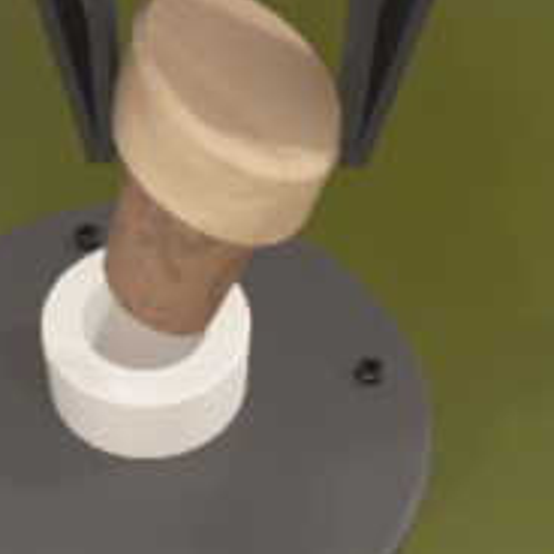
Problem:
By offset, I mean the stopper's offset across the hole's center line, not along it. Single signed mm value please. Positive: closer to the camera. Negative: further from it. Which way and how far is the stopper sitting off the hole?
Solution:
7
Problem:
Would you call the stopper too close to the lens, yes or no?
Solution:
Yes
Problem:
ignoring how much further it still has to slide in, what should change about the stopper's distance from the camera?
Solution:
make it farther
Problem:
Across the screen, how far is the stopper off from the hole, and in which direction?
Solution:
2 mm to the right
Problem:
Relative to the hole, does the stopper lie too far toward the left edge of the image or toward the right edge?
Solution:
It lies too far toward the right edge.
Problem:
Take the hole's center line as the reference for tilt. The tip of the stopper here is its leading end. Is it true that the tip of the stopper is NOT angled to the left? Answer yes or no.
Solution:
no
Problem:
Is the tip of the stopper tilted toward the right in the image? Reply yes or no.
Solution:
no
